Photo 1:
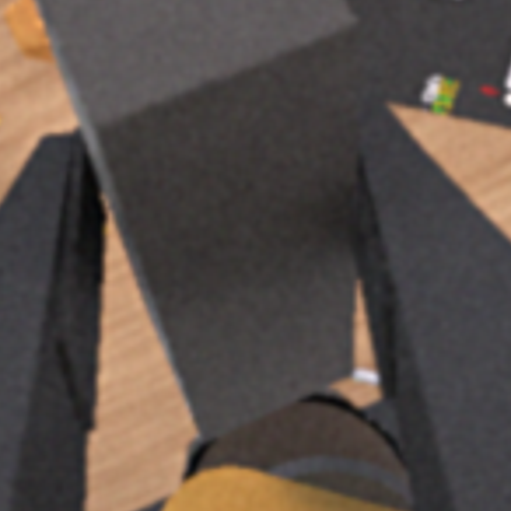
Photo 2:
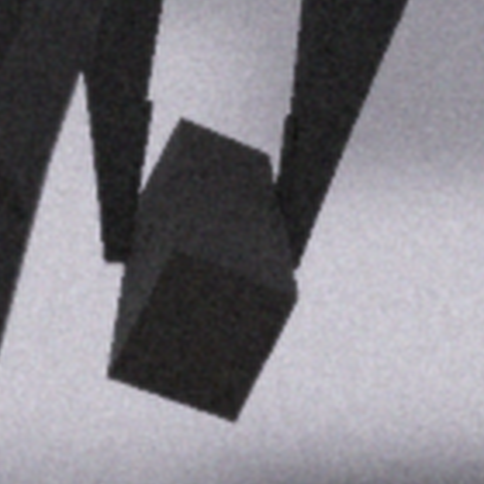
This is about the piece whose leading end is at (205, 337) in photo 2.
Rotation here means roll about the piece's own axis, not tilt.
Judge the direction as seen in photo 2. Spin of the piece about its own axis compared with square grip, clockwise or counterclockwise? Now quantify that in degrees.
18° clockwise

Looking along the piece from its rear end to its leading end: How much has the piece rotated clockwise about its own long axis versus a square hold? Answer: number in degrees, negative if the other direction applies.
-18

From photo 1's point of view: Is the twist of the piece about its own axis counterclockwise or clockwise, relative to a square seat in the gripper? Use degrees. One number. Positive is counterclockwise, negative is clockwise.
18

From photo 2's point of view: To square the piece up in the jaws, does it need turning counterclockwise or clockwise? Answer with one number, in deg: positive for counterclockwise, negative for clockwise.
18
